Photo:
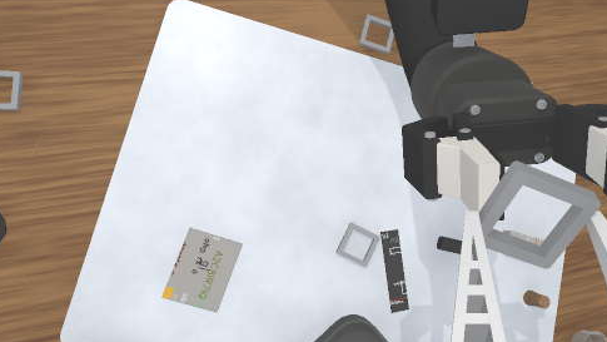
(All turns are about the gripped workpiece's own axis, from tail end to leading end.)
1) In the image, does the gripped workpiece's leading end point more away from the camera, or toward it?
away
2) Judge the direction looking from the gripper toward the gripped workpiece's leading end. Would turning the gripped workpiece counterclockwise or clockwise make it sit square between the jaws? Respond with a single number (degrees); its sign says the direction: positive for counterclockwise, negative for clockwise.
24
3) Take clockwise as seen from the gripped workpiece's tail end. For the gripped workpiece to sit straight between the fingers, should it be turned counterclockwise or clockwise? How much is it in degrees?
24° counterclockwise
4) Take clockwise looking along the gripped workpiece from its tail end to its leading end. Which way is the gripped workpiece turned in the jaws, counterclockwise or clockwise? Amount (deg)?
24° clockwise
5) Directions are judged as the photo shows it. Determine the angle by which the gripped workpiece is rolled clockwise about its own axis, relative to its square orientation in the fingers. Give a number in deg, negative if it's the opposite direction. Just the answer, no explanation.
24
